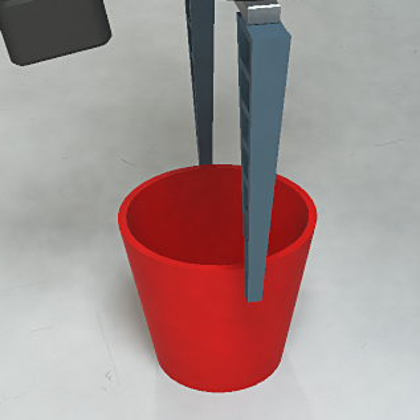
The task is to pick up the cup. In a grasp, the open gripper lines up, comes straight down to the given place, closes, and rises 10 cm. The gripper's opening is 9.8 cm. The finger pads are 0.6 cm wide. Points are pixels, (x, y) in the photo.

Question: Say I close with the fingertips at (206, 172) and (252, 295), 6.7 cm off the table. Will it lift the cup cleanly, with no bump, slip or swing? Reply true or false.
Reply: true
